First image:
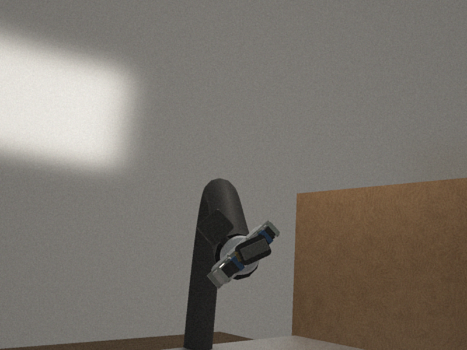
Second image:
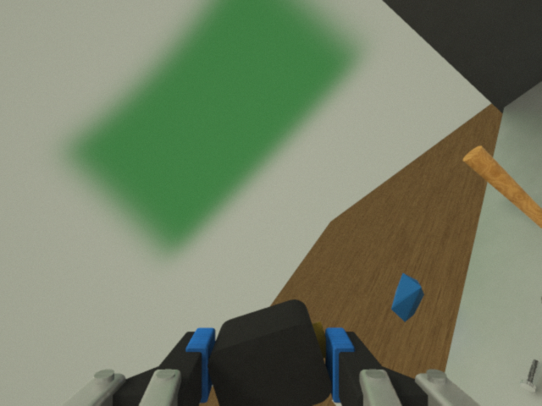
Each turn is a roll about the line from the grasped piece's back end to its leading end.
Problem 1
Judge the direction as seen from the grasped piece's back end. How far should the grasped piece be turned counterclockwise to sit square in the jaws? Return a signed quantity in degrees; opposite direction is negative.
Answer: -17.9

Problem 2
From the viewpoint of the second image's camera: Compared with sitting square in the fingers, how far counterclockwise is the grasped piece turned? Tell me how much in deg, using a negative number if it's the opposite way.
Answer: +17.9

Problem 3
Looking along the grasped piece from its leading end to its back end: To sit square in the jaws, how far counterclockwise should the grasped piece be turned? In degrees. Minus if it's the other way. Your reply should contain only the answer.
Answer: +17.9

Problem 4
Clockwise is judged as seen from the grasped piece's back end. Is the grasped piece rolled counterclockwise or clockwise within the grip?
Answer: Counterclockwise
